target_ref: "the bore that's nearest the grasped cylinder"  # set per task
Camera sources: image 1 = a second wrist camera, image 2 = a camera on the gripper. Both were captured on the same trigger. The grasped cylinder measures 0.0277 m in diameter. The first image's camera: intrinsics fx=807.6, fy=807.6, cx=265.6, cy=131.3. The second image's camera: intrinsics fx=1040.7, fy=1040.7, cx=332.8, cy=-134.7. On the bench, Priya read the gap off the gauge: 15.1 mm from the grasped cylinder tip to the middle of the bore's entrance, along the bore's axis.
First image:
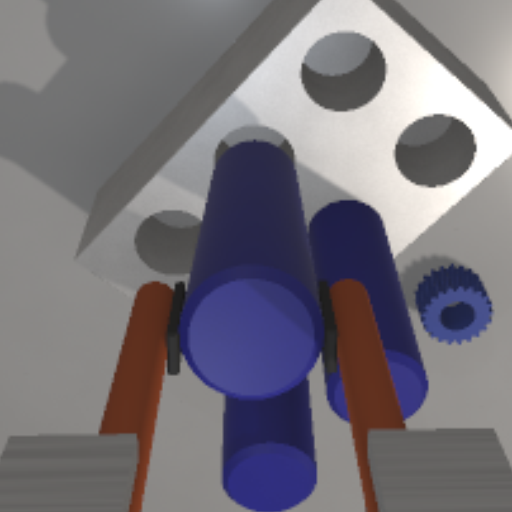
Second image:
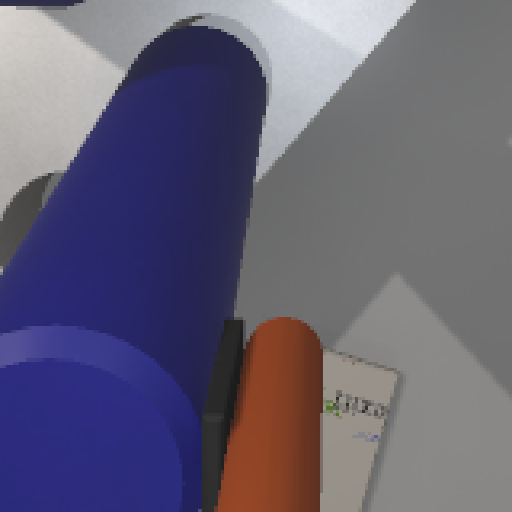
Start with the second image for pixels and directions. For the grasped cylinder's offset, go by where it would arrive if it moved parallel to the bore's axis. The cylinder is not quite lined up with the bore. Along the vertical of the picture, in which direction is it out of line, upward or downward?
Downward

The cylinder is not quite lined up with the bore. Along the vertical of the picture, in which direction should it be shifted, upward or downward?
Upward

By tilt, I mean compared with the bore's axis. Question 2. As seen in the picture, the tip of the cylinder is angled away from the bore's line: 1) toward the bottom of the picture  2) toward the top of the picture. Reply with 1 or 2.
2

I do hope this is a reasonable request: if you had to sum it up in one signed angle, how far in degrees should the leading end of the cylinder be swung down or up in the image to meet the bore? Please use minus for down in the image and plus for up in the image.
-14°

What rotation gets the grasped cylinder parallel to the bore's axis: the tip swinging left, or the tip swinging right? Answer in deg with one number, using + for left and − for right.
-1
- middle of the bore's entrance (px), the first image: (254, 162)
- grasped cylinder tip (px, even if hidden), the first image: (254, 180)
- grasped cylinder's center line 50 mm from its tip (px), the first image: (253, 230)
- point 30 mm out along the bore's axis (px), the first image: (255, 207)
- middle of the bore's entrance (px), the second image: (206, 80)
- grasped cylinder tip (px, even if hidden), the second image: (197, 91)
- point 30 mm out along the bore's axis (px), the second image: (187, 90)
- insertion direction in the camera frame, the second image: [0.00, 0.14, 0.99]
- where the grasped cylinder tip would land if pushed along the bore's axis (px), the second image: (206, 85)
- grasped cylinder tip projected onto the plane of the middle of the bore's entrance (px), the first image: (254, 159)

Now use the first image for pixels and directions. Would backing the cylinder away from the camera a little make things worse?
No

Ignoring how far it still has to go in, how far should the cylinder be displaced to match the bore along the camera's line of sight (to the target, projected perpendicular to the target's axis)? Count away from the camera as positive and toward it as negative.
+1.2 mm
